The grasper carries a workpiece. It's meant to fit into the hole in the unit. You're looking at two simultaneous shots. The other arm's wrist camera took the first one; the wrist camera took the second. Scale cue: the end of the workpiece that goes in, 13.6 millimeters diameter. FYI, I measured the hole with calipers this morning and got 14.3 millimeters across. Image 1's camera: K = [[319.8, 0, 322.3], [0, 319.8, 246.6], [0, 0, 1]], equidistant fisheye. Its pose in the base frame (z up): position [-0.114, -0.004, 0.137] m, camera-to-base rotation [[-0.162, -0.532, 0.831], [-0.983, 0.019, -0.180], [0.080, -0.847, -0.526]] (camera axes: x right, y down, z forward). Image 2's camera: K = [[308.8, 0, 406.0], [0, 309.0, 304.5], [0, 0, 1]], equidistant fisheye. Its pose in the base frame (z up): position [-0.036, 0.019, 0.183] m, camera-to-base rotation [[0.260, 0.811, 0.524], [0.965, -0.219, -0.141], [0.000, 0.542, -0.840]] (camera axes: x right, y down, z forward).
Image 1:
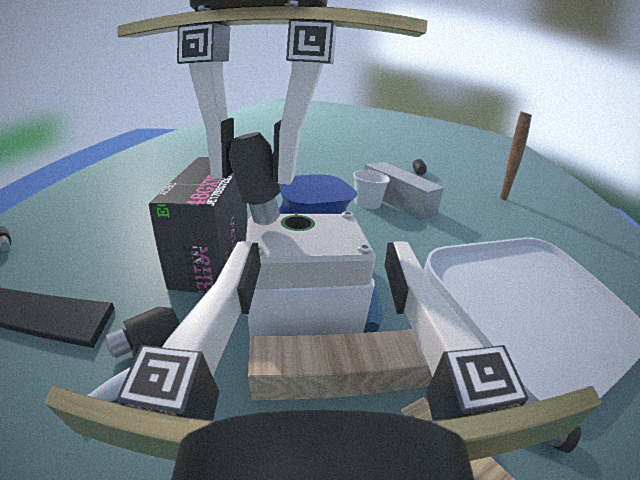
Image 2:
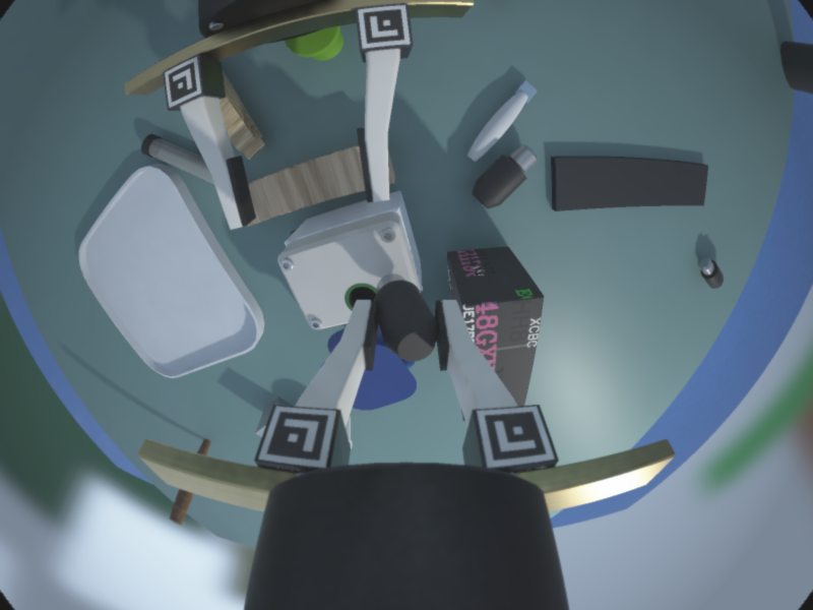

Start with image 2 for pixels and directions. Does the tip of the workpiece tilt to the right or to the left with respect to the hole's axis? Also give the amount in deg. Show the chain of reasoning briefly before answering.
Tip at (390, 285)
30 mm back along its center line: (407, 324)
If it were straight, that would be at (387, 325)
The difference has a component of 19.2 px to the right
At about 2.74 px/mm, that's 19.2 / 2.74 = 7.0 mm
Its back end leans asin(7.0 / 30) = 13° that way, so its tip points to the left
Answer: left, 13°
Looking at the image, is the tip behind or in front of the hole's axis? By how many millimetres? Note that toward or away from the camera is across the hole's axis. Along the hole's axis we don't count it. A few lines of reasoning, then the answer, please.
Image 2: tip at (390, 285), hole at (363, 299)
Image 1: tip at (267, 220), hole at (297, 222)
Let g be the gap along the axis, d the offset away from image 2's camera, and s the offset to the right in image 2
s ≈ 11.6 mm
In image 2 it looks -8.9 mm out along the axis: 0.54 g + 0.84 d - 0.06 s = -8.9
In image 1 it looks 0.2 mm out along the axis: 0.89 g + 0.44 d + 0.15 s = 0.2
Solving: g = 4.5 mm, d = -12.7 mm
Answer: in front, 12.7 mm
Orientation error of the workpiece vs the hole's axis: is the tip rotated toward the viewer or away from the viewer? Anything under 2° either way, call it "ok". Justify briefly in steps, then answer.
Tip at (390, 285)
30 mm back along its center line: (407, 324)
If it were straight, that would be at (387, 325)
The difference has a component of 3.1 px toward the viewer
At about 2.22 px/mm, that's 3.1 / 2.22 = 1.4 mm
Its back end leans asin(1.4 / 30) = 3° that way, so its tip points away from the viewer
Answer: away
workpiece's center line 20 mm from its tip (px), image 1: (257, 183)
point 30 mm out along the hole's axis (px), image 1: (300, 167)
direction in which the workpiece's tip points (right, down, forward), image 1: [0.16, 0.85, 0.50]
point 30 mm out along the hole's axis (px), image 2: (354, 339)
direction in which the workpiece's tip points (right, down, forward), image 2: [-0.24, -0.53, 0.82]
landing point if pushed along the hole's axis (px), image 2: (391, 280)
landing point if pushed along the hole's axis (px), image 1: (267, 228)
